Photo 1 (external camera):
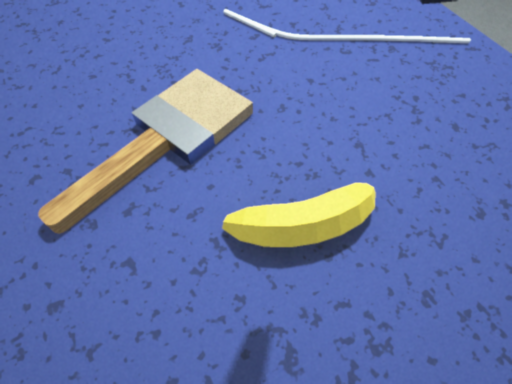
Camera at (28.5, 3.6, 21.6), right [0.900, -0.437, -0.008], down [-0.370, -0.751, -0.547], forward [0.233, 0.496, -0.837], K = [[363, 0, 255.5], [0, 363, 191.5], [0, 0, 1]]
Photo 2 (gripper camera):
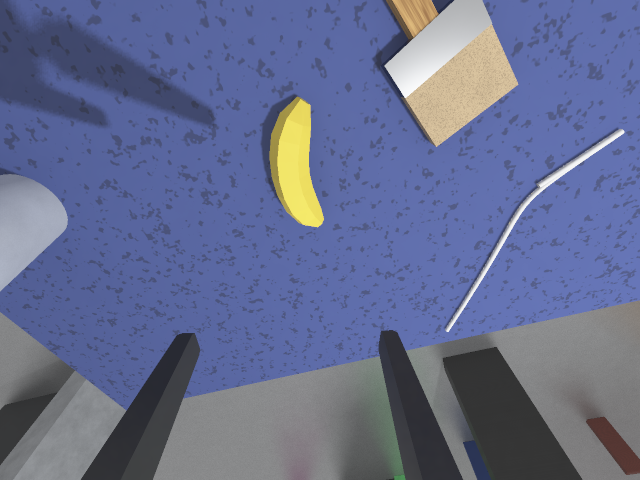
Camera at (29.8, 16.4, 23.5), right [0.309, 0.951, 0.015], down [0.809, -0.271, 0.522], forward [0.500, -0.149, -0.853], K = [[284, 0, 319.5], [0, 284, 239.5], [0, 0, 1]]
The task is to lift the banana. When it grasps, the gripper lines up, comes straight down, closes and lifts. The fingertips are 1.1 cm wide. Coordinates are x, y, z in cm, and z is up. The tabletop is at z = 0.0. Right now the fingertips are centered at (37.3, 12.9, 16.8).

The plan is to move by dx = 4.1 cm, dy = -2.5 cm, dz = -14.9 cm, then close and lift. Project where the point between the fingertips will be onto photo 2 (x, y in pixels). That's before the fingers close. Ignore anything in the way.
(293, 237)

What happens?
The fingers miss it, and close on air.
